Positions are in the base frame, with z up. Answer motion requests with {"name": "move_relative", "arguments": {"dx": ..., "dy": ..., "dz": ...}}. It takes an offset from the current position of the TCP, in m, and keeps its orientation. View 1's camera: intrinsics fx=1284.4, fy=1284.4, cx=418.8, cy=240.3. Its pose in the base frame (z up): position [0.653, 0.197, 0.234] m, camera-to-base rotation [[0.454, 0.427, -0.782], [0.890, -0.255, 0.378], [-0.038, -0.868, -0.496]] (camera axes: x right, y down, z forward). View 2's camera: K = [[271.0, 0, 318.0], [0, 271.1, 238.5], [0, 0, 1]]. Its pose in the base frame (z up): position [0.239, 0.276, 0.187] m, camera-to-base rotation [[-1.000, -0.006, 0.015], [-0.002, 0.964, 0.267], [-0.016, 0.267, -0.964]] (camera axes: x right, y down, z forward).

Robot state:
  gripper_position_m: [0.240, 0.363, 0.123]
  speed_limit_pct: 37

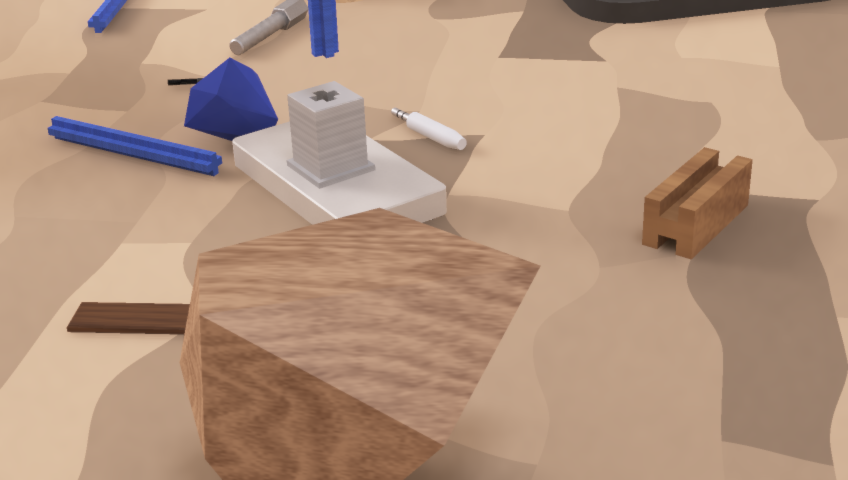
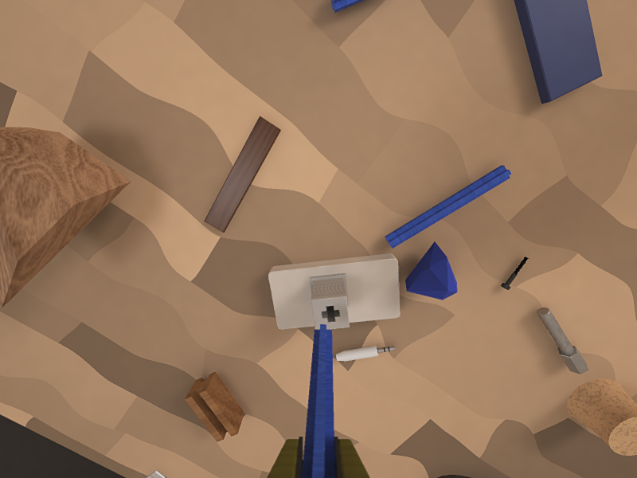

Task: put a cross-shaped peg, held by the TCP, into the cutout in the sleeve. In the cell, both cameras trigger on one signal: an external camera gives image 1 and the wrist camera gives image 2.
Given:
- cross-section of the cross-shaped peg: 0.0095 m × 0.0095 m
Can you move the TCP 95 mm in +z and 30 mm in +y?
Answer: {"name": "move_relative", "arguments": {"dx": 0.000, "dy": 0.030, "dz": 0.095}}

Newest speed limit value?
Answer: 37%
